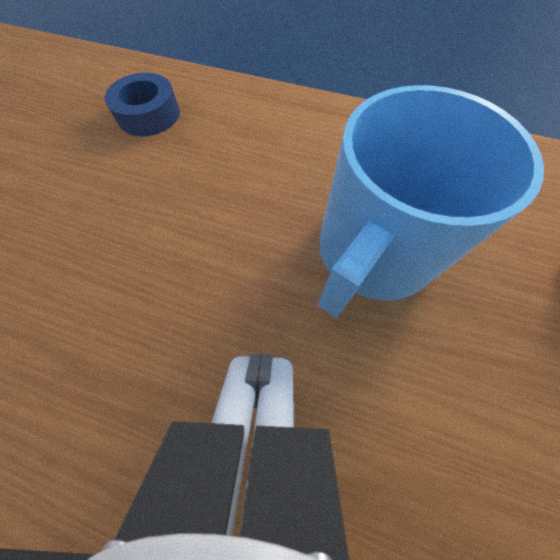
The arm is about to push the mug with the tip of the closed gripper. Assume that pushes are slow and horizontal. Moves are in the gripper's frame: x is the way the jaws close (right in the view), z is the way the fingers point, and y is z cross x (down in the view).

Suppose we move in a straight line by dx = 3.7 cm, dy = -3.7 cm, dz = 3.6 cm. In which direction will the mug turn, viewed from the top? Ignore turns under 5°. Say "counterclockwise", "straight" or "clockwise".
straight

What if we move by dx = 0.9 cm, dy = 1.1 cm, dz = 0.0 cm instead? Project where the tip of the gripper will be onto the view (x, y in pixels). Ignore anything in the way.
(279, 386)
